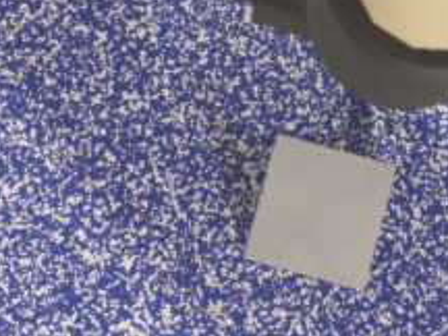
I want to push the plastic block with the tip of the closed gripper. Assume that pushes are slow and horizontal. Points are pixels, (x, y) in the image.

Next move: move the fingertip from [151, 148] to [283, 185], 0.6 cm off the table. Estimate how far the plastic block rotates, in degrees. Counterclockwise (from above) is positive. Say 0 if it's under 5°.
-19
